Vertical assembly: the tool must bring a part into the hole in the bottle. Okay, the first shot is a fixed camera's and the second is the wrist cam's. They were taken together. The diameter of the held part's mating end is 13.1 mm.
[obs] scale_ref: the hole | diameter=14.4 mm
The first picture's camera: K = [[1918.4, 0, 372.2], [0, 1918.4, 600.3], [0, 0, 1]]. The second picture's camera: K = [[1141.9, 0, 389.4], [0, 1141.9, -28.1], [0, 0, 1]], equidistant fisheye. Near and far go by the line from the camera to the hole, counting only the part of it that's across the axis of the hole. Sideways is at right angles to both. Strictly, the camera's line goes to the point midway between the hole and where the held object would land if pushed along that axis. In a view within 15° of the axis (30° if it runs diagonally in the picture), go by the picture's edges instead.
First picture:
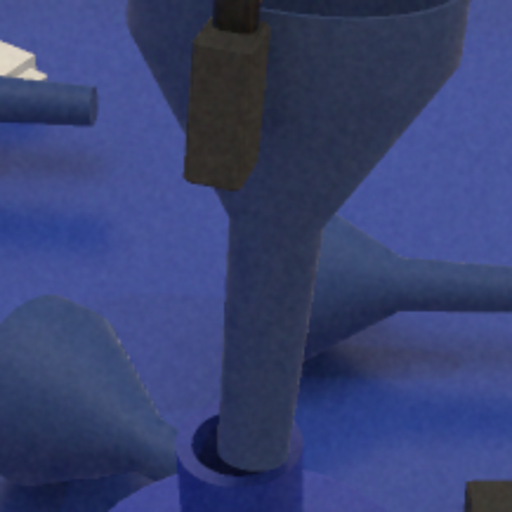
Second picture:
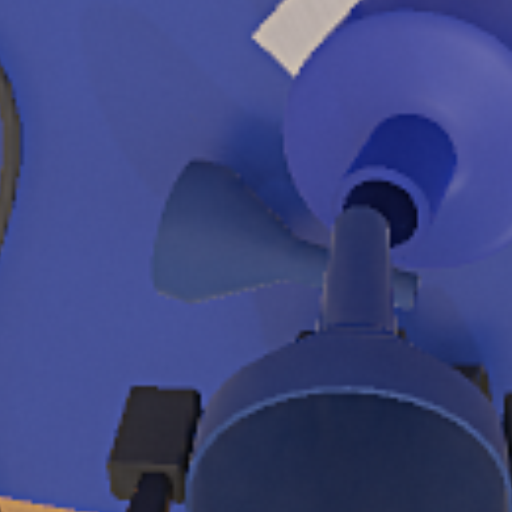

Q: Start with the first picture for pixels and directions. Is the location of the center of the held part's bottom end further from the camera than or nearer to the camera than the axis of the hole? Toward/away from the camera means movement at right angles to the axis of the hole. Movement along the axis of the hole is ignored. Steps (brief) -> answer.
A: The first picture: tip at (252, 451), hole at (239, 442)
The second picture: tip at (360, 230), hole at (380, 214)
Let g be the gap along the axis, d the offset away from the first picture's camera, and s the offset to the right in the first picture
s ≈ 2.0 mm
In the first picture it looks -1.4 mm out along the axis: 0.72 g + 0.69 d = -1.4
In the second picture it looks 4.4 mm out along the axis: 0.49 g - 0.55 d + 0.67 s = 4.4
Solving: g = 1.8 mm, d = -3.9 mm
Answer: nearer
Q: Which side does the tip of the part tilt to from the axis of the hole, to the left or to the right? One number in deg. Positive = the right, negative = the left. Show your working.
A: Tip at (252, 451)
50 mm back along its center line: (285, 135)
If it were straight, that would be at (243, 172)
The difference has a component of 43.5 px to the right
At about 7.61 px/mm, that's 43.5 / 7.61 = 5.7 mm
Its rear end leans asin(5.7 / 50) = 7° that way, so its tip points to the left
Answer: -7
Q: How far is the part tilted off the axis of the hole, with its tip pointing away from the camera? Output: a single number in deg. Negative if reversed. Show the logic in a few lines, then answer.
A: If it were straight, the part would be seen about 46° from end-on
It's seen about 58° from end-on
Its rear end leans 58 - 46 = 12° further from the camera, so its tip points nearer to the camera
Answer: -12
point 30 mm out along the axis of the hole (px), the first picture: (233, 286)
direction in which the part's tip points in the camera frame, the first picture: [-0.12, 0.80, 0.59]
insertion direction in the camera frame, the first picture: [-0.02, 0.66, 0.75]
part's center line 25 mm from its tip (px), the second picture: (357, 306)
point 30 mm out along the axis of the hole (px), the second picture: (338, 293)
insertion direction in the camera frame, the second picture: [0.22, -0.24, 0.94]
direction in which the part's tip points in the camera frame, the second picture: [0.00, -0.31, 0.95]
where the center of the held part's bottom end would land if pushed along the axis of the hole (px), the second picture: (363, 226)
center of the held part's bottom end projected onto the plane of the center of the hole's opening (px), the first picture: (253, 460)
